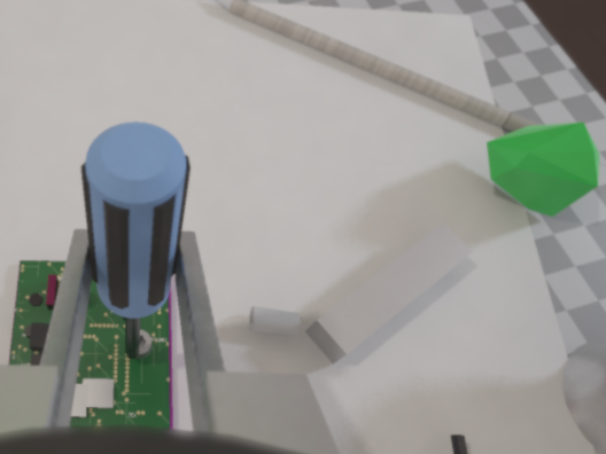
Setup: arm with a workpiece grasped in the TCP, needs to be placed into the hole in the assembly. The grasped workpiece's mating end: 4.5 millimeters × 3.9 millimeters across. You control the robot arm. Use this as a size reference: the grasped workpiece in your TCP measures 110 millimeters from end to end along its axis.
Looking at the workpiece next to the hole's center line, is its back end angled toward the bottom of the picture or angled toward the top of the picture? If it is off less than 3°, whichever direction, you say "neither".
Up
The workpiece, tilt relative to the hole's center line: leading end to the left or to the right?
Left
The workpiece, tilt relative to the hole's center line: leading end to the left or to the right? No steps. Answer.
Left
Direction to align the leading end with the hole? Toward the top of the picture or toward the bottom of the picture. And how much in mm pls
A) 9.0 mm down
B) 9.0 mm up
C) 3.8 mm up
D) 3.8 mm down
C
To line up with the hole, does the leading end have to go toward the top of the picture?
Yes
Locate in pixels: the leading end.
(132, 353)
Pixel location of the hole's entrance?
(138, 341)
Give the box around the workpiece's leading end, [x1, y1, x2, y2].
[125, 347, 138, 359]
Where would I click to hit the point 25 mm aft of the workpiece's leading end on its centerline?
(132, 324)
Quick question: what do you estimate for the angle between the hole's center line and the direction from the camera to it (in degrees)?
15
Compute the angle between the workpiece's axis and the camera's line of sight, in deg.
19
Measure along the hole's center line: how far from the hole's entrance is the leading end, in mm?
Hard to tell from nearly end-on: probably 0 to 19 mm. A side view would settle it.
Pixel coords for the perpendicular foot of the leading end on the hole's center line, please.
(138, 341)
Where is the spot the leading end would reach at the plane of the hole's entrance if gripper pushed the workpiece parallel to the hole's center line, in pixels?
(132, 353)
